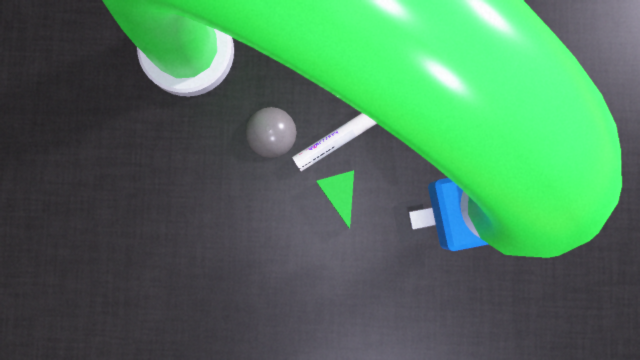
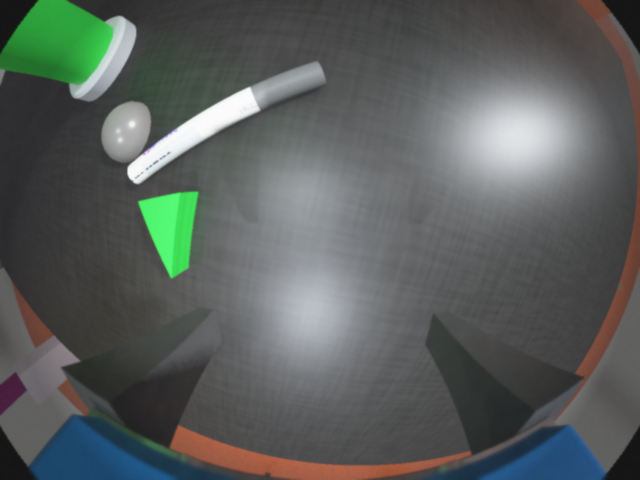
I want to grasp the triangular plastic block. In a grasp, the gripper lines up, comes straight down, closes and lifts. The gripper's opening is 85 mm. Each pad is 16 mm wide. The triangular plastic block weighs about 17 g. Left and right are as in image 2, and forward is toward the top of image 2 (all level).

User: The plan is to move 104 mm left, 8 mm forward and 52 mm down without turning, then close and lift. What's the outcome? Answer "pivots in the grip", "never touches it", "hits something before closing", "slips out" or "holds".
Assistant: holds

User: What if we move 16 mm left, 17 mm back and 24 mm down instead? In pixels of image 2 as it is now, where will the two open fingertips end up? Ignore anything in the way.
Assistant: (215, 324) and (374, 332)

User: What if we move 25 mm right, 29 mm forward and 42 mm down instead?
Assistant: (290, 234) and (446, 237)
